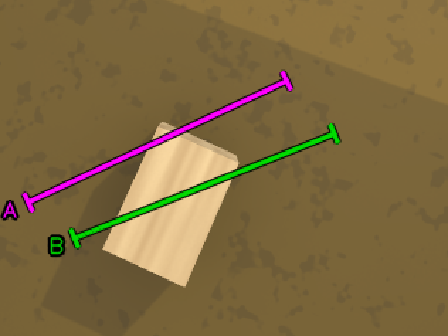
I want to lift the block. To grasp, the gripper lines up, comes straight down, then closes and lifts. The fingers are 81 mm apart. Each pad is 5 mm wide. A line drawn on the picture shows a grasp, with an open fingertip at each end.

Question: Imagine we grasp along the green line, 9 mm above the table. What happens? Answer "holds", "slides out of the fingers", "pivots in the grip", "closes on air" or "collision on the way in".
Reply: holds
